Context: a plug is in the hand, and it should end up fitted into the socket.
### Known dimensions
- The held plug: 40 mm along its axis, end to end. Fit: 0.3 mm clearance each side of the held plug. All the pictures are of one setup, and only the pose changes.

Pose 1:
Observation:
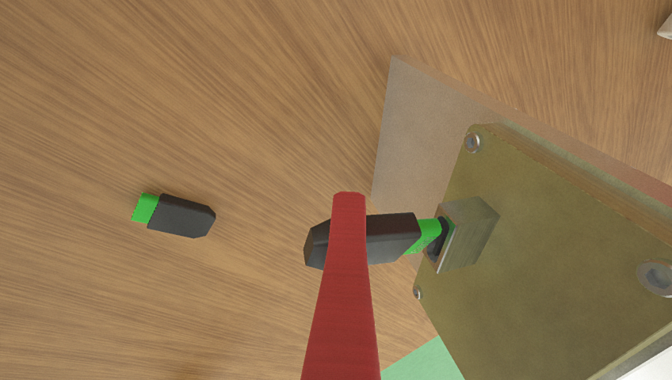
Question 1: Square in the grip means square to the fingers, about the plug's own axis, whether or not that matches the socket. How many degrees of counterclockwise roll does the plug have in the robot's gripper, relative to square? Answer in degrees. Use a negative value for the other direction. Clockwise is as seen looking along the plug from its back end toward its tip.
-12.4
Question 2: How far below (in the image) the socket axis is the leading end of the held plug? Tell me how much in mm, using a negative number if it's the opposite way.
-2.0
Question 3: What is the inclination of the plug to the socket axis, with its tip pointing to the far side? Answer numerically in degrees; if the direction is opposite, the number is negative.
+3.9
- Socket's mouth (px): (437, 240)
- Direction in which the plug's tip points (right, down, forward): [0.95, -0.03, 0.30]

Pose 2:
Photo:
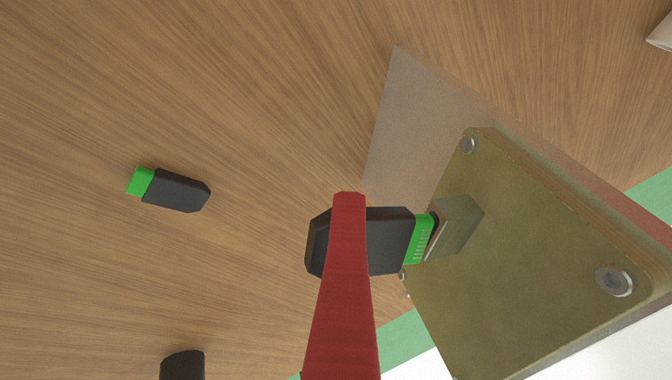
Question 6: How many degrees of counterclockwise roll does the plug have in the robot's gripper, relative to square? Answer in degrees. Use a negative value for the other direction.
+16.9
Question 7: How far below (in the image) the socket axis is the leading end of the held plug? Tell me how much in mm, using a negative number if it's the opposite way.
+2.0
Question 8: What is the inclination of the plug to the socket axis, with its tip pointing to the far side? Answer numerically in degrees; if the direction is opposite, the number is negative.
+6.1
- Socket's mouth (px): (427, 231)
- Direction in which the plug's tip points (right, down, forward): [0.93, 0.01, 0.37]

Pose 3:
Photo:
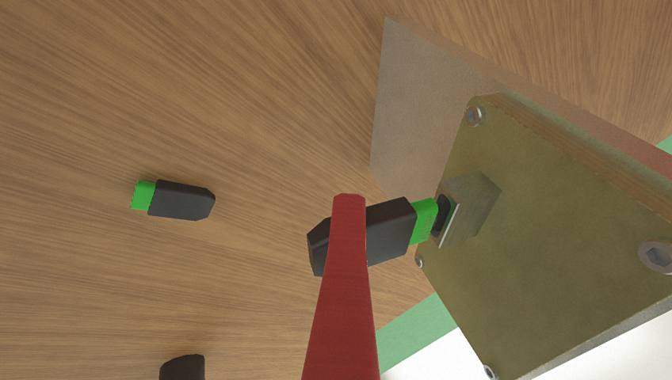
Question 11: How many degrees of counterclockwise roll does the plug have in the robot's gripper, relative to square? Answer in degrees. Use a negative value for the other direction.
0.0
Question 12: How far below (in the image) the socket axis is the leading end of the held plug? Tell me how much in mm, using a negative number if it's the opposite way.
-0.2
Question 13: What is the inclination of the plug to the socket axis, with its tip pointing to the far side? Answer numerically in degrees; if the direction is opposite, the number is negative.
0.0
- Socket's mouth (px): (438, 217)
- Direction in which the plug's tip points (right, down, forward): [0.94, -0.24, 0.24]

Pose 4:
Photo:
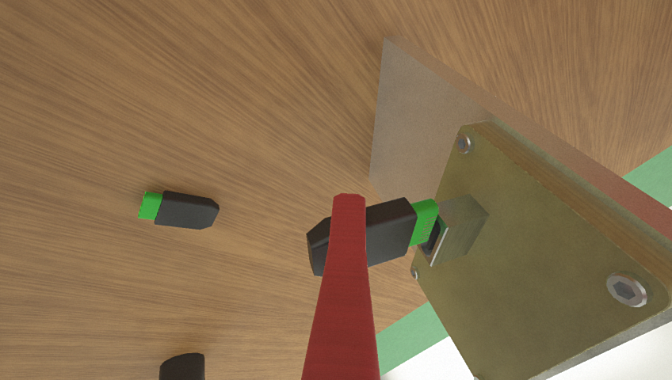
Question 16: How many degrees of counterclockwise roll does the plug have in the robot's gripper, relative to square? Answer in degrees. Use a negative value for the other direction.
0.0
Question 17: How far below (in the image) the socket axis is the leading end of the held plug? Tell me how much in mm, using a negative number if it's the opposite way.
-5.4
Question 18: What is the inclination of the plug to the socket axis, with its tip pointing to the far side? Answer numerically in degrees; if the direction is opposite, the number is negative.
0.0
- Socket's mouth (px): (429, 237)
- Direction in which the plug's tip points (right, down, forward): [0.95, -0.23, 0.23]

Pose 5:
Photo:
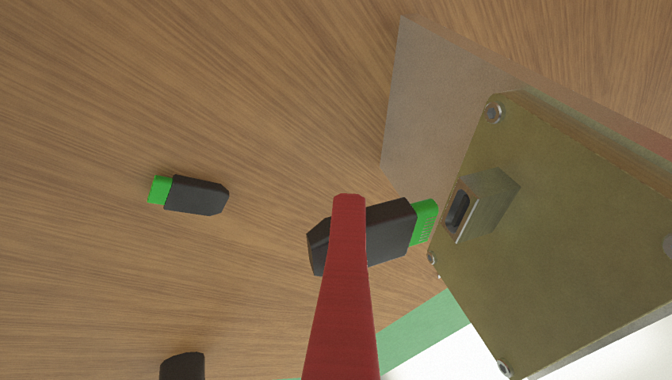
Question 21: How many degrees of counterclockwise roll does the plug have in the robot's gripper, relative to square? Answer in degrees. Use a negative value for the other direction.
0.0
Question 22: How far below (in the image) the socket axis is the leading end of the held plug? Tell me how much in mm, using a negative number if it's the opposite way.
0.0
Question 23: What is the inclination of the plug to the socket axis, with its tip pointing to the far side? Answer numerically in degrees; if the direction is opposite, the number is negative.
0.0
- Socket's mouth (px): (456, 212)
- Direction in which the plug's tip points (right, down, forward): [0.95, -0.23, 0.23]

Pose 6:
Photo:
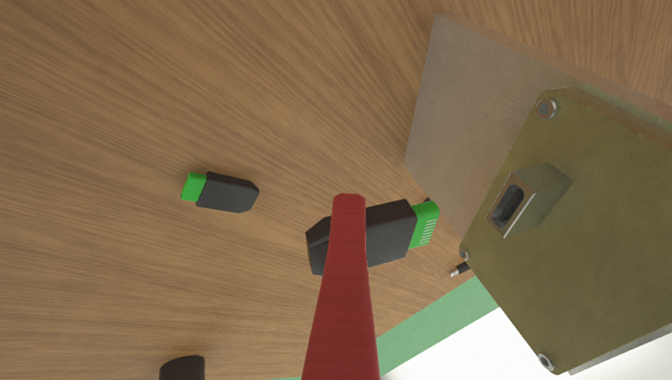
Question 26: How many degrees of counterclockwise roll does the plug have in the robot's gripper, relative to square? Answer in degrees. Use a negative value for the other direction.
0.0
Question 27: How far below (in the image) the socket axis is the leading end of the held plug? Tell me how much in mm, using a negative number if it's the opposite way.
-2.2
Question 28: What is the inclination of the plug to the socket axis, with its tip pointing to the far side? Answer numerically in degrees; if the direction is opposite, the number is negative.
-1.2
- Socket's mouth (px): (506, 207)
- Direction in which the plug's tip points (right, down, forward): [0.96, -0.20, 0.20]

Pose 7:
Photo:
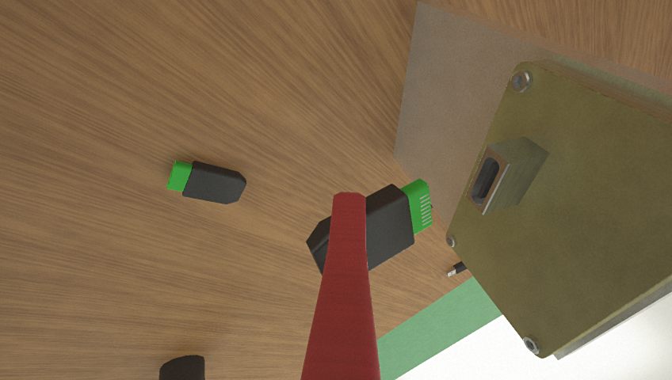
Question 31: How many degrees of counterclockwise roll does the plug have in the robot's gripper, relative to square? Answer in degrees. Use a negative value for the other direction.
+14.3
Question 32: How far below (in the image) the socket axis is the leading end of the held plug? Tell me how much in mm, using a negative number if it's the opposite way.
+1.3
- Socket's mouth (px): (484, 182)
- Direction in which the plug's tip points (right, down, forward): [0.87, -0.44, 0.21]

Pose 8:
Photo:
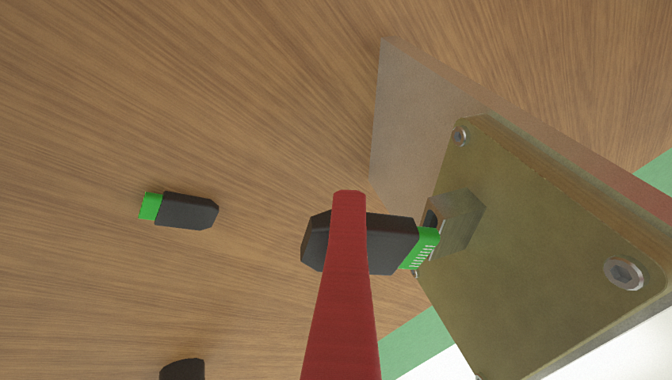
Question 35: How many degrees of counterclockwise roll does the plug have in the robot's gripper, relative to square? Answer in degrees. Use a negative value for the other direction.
+1.4
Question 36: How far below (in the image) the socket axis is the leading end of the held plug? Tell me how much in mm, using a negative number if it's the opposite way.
+5.5
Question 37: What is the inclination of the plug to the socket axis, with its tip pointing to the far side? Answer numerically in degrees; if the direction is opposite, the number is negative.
+8.8
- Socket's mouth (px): (427, 231)
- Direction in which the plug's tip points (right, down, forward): [0.95, 0.13, 0.27]
